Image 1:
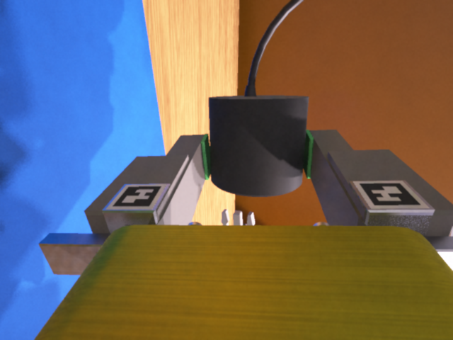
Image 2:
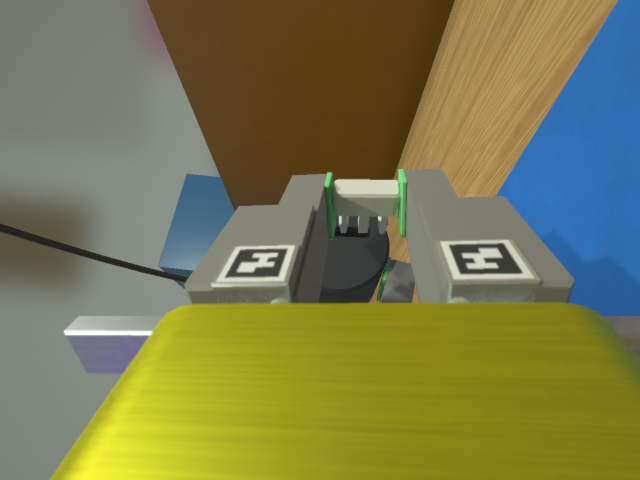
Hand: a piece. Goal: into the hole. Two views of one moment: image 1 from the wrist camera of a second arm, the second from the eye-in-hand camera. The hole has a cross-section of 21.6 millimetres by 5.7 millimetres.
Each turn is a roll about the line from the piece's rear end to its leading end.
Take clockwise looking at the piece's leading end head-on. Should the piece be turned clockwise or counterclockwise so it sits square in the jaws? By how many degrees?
0°
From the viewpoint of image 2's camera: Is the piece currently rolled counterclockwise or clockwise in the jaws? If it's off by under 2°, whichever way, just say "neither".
neither
